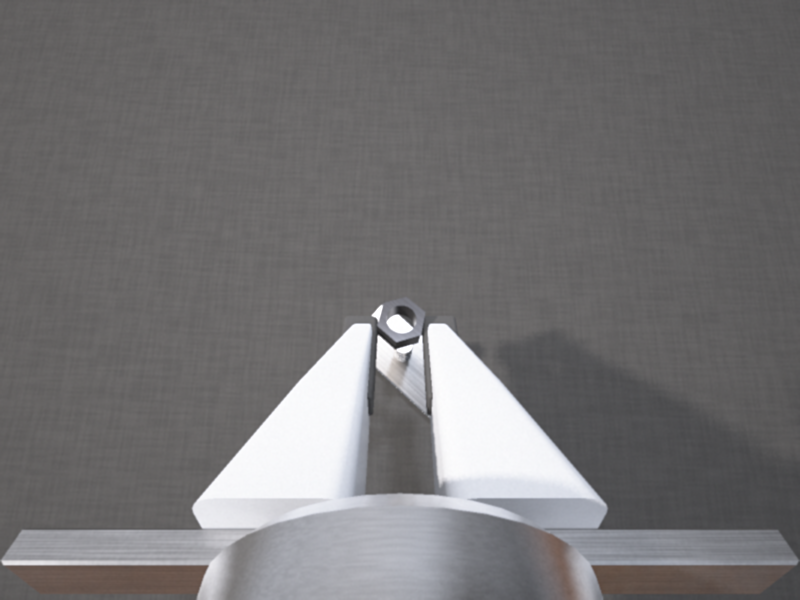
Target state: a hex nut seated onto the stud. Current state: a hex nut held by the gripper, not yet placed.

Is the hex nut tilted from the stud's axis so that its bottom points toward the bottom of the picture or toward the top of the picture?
Down
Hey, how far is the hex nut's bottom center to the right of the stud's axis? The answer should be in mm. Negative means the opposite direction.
-1.3
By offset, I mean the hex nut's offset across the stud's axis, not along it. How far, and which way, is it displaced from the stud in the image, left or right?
1.3 mm left
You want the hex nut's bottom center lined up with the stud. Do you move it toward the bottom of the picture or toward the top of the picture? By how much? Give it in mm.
Up, 0.1 mm
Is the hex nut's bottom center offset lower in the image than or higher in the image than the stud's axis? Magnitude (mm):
Lower, 0.1 mm
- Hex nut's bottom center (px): [400, 328]
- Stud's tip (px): [403, 342]
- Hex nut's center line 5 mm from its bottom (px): [401, 321]
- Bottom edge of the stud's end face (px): [403, 353]
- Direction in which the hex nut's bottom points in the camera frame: [-0.06, 0.46, 0.89]
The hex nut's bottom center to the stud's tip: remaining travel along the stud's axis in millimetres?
Can't tell exactly from nearly end-on: about 23 to 40 mm. A side view would help.
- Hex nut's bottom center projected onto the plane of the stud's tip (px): [400, 342]
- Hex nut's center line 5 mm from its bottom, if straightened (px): [400, 325]
